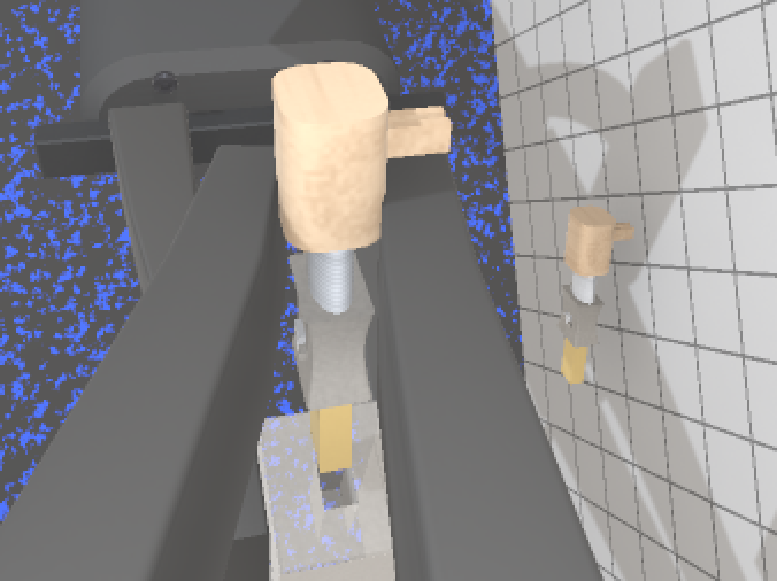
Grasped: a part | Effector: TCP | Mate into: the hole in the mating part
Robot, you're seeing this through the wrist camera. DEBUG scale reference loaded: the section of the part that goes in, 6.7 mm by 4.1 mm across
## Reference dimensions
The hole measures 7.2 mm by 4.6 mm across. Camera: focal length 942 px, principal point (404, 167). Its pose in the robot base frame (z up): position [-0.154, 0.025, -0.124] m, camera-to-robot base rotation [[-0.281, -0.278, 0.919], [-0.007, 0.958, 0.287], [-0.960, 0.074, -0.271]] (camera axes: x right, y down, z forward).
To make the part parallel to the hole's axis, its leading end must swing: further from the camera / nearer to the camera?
further

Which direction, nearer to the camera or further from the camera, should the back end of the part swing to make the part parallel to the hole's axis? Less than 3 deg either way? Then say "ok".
nearer

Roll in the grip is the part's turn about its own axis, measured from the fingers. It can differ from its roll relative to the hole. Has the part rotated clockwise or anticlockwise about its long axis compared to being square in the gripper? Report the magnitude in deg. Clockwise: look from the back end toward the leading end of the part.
14 deg anticlockwise

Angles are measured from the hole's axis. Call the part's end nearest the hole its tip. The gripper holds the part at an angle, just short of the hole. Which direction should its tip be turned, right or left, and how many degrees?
Left, 8 degrees

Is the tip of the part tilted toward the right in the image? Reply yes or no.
yes

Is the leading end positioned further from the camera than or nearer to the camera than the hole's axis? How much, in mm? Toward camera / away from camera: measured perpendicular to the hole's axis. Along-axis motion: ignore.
2 mm further

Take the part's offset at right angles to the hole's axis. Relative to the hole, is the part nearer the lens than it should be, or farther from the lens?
Farther

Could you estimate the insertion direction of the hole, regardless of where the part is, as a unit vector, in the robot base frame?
[0.59, 0.80, -0.04]

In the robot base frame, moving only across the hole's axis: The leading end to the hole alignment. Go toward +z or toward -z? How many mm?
1 mm -z

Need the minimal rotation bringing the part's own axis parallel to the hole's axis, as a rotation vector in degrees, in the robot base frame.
[0, -1, -20]

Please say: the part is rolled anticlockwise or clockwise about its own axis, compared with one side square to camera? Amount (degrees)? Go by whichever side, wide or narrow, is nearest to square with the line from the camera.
11 deg anticlockwise

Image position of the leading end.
(330, 451)

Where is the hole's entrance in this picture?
(336, 480)

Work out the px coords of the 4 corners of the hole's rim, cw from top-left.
(315, 457), (348, 452), (358, 503), (324, 509)

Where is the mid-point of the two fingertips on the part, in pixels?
(332, 217)

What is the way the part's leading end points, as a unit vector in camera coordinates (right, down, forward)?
[-0.04, 0.84, 0.54]

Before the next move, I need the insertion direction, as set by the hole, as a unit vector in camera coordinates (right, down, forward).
[-0.13, 0.60, 0.79]

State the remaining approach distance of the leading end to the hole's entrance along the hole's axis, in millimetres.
5 mm

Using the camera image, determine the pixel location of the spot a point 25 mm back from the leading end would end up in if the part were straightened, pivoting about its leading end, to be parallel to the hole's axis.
(346, 370)

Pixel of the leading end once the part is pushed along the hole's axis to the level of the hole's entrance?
(328, 465)
